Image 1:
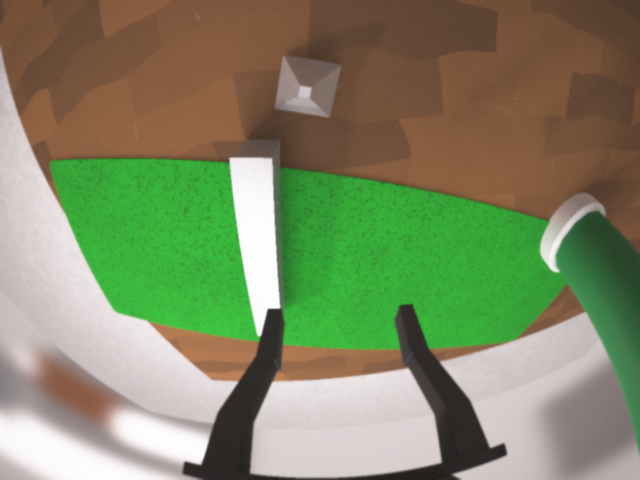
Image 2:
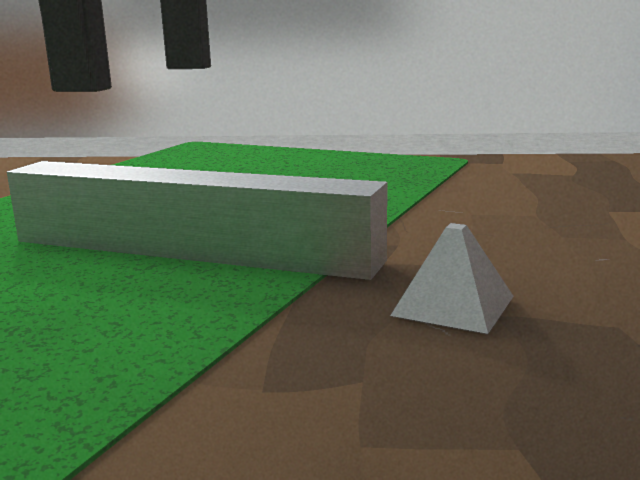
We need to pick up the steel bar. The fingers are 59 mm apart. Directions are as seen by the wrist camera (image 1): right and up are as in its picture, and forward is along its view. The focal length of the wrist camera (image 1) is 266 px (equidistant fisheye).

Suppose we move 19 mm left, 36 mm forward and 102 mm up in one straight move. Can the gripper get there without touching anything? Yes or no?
No

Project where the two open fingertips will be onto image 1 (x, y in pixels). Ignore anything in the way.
(264, 146) and (352, 144)

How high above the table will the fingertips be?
-15 mm
